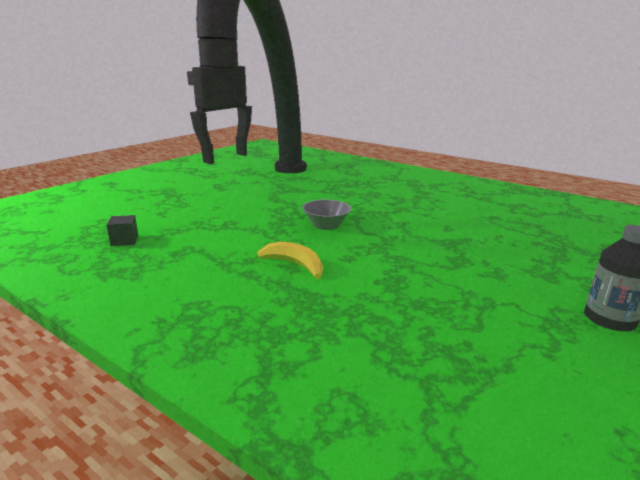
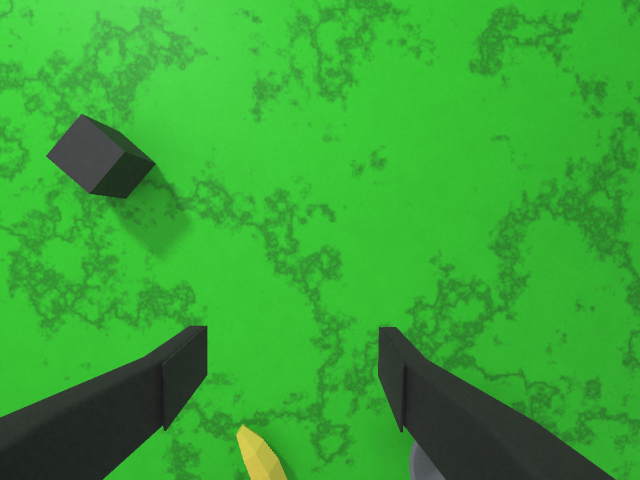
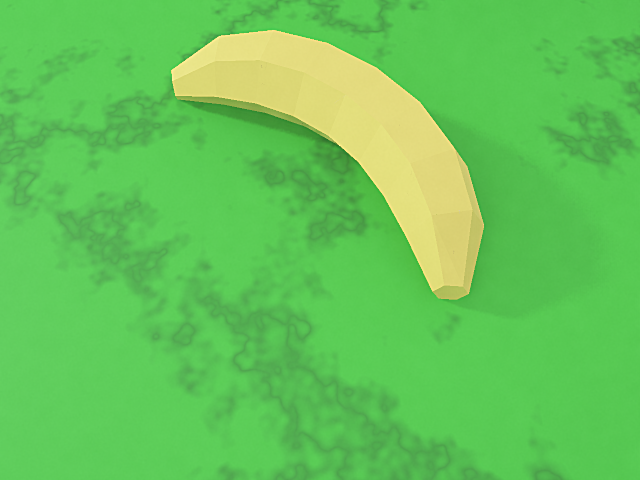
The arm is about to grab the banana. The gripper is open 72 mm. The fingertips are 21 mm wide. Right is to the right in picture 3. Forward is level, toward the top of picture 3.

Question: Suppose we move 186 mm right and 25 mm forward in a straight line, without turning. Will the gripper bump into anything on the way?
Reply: No.
